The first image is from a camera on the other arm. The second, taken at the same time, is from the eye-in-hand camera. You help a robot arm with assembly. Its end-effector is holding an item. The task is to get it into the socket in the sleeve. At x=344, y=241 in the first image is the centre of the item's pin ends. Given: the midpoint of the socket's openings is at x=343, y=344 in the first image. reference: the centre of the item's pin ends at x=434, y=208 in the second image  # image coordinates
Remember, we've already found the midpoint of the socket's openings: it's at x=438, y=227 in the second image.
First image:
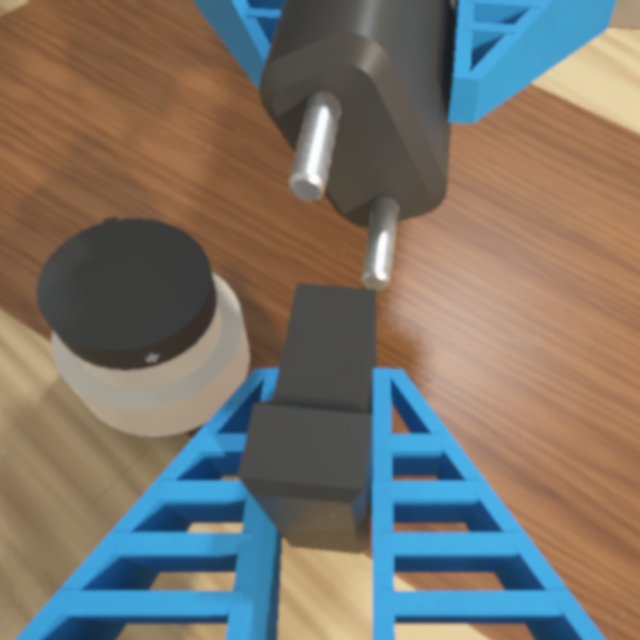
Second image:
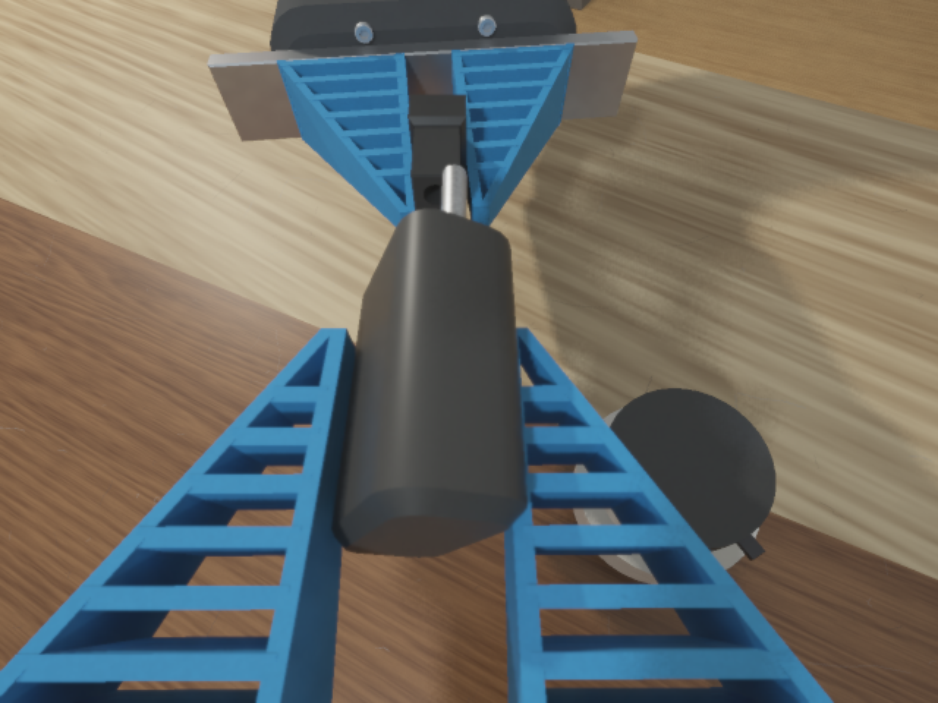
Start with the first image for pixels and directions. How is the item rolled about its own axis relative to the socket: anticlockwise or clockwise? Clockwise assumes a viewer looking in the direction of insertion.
Clockwise

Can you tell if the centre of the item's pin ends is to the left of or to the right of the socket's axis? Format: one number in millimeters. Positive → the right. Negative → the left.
-2.2

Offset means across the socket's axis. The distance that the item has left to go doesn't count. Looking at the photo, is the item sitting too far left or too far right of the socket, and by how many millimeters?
Too far left, 2.2 mm

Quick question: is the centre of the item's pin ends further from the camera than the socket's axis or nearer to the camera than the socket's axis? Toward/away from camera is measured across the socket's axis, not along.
Nearer

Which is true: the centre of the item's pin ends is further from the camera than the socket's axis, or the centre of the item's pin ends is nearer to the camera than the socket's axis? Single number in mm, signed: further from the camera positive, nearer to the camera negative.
-12.9

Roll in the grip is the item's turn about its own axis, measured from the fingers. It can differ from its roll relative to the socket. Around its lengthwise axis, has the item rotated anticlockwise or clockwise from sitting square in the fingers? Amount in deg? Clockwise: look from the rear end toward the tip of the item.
Clockwise, 26 degrees
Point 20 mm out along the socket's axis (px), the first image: x=359, y=241
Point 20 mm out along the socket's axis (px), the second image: x=435, y=296
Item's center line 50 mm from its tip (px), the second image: x=423, y=448
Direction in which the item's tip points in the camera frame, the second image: [0.00, -0.85, 0.52]
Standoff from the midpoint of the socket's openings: 8.2 mm
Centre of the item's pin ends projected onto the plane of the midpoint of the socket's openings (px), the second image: x=436, y=181
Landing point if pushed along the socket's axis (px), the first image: x=335, y=290
